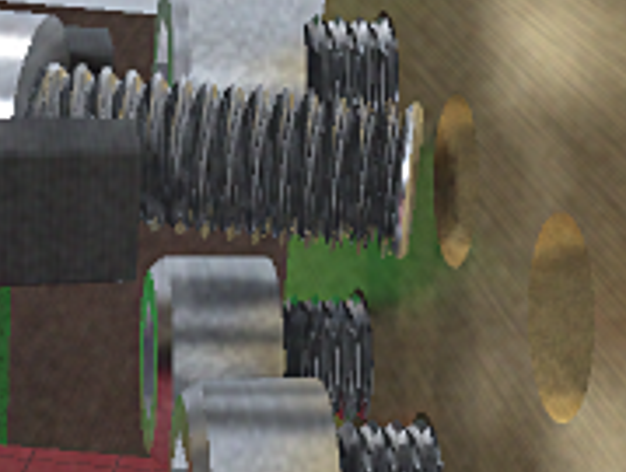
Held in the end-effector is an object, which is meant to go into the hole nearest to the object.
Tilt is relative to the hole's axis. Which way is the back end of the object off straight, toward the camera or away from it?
Away from the camera, by 16°.
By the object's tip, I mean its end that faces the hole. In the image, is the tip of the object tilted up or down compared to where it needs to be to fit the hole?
down
